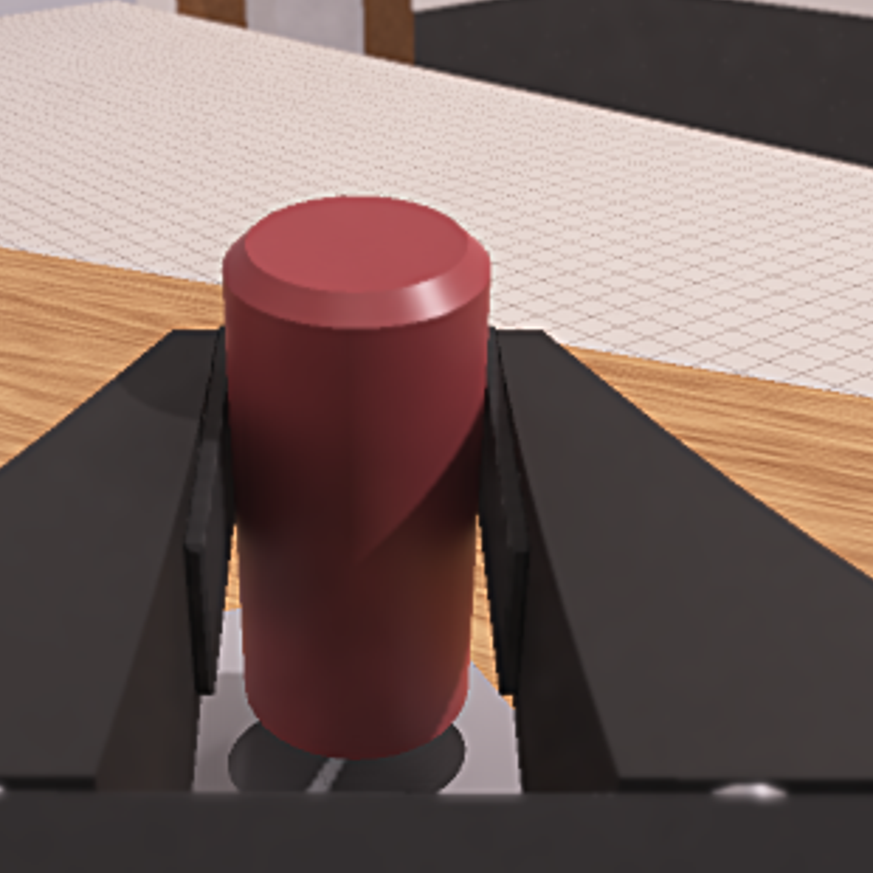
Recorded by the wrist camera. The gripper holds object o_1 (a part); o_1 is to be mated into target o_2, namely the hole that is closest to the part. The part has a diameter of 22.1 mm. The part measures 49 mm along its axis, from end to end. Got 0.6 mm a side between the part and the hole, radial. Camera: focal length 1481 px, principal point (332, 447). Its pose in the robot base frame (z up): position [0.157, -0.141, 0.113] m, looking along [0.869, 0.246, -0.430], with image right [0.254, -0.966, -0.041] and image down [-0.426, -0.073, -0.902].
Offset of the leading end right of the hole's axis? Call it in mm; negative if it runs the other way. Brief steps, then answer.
Leading end at (356, 693), hole at (346, 753)
Gap along the axis ≈ 4.1 mm
Pushed straight in, it lands at (359, 730)
Its miss has a component of 14.7 px right
Scale that way ≈ 10.1 px/mm
Offset = 14.7 / 10.1 = 1.5 mm
So: 1.5
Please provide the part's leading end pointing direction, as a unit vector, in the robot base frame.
[0.12, 0.07, -0.99]
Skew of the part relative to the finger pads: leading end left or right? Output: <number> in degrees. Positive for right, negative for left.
0
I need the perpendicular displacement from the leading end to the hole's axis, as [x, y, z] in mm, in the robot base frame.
[-4.4, 0.2, 0.4]
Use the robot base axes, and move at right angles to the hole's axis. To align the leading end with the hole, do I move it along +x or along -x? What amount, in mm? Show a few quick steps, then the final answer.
Move right ≈ -1.5 mm, along [0.29, -0.96, 0.03]
Move farther from the camera ≈ -4.2 mm, along [0.95, 0.28, -0.11]
x: -1.5 × 0.29 + -4.2 × 0.95 = -4.4 mm
So: -x, 4.4 mm
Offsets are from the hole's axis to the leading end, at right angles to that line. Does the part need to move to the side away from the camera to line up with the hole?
No
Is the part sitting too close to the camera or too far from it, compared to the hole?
Too far
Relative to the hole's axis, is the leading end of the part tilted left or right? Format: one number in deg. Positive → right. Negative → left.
-3
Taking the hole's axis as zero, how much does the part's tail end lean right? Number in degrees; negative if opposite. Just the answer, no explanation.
3
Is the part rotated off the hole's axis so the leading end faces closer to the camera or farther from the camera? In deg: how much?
Farther, 14°
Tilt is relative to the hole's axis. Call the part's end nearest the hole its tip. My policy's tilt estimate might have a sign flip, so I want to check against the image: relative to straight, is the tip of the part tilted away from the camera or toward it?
The tip is tilted away from the camera.
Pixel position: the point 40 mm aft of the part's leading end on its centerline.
(356, 341)
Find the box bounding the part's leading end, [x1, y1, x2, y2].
[266, 634, 447, 759]
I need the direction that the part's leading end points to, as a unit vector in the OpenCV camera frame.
[0.01, 0.83, 0.55]
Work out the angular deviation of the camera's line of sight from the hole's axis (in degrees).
59°
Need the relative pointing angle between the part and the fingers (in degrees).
90°
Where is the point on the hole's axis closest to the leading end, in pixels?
(343, 715)
